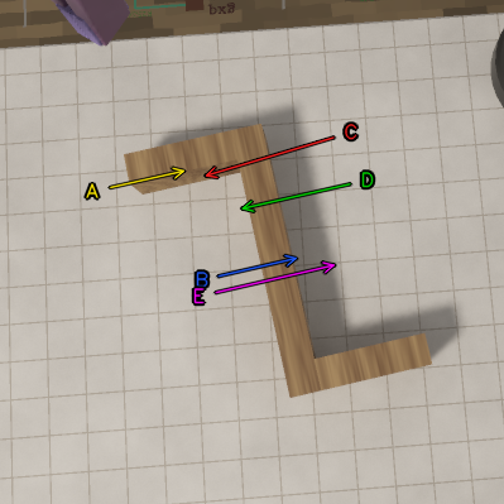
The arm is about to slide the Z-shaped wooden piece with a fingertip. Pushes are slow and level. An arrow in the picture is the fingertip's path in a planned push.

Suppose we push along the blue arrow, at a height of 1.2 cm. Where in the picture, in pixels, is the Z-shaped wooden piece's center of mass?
(277, 260)

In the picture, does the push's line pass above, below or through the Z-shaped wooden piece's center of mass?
Through it

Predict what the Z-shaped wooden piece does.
It slides along with almost no turn.
